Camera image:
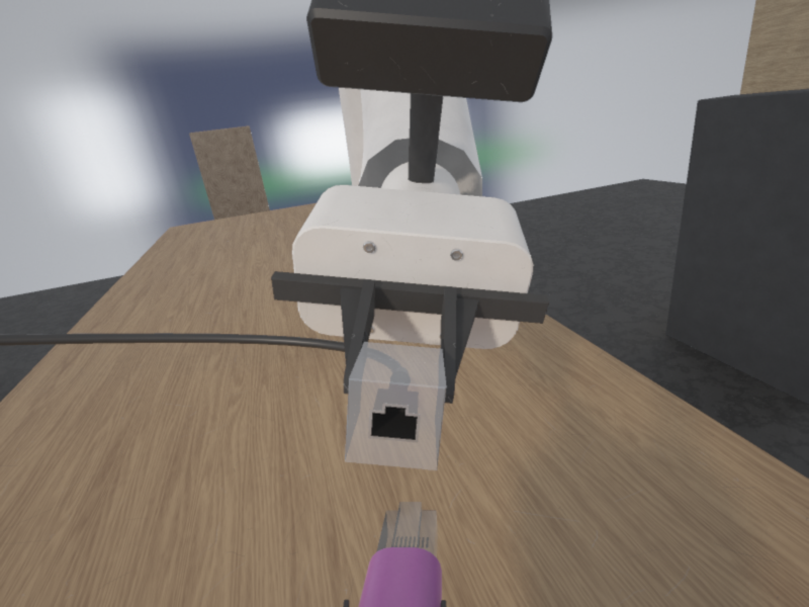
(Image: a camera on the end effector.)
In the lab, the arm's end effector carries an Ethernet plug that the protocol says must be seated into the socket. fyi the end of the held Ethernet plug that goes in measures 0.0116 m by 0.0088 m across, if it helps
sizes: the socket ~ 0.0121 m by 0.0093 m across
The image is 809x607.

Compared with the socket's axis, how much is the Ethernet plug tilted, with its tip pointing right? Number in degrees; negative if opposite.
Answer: 4

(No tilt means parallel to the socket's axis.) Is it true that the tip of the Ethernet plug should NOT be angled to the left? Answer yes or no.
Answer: no

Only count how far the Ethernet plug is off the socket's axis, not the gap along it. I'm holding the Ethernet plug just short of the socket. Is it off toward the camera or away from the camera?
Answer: It's off away from the camera.

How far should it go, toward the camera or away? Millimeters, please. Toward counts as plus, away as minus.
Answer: +13 mm

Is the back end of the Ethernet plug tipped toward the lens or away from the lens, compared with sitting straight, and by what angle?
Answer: Toward the lens, 5°

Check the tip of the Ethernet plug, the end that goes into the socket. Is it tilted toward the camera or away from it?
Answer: Away from it

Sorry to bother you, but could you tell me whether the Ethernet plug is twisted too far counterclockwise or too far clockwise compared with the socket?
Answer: Counterclockwise

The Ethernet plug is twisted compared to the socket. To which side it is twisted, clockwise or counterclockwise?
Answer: Counterclockwise

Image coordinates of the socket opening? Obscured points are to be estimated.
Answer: (394, 426)

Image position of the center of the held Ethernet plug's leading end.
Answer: (412, 522)

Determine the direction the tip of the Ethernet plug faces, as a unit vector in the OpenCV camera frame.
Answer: [0.09, -0.16, 0.98]

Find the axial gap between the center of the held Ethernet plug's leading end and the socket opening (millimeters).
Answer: 20

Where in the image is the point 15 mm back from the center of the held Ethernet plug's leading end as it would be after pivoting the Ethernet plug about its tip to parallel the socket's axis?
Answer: (409, 577)

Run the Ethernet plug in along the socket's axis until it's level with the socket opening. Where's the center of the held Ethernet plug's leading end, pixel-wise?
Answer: (414, 470)

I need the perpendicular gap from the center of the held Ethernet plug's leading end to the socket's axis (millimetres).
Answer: 15
